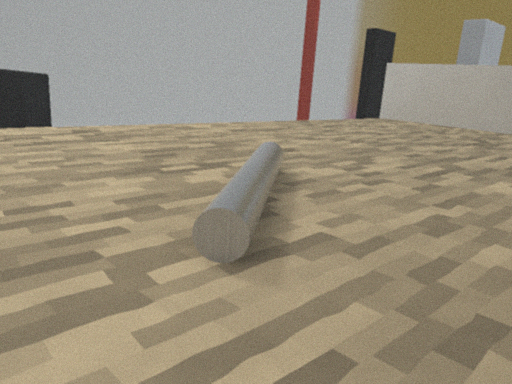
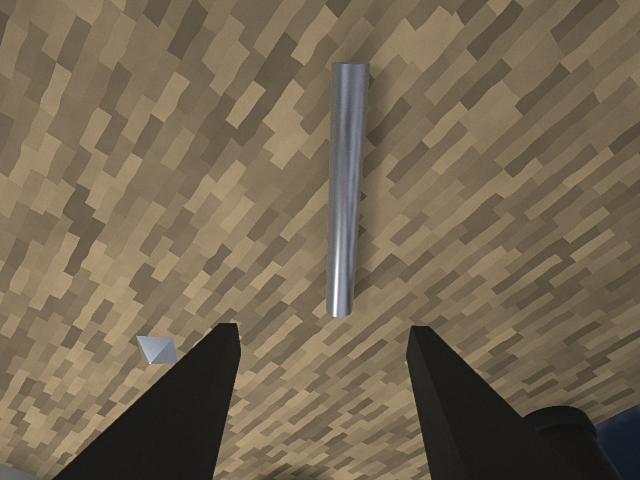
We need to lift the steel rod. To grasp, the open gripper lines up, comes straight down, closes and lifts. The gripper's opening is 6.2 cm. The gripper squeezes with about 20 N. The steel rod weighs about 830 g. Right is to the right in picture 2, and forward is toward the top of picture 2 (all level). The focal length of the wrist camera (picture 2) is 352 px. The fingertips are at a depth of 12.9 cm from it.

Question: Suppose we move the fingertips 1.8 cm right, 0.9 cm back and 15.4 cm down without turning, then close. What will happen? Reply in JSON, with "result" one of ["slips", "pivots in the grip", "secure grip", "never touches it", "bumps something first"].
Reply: {"result": "slips"}
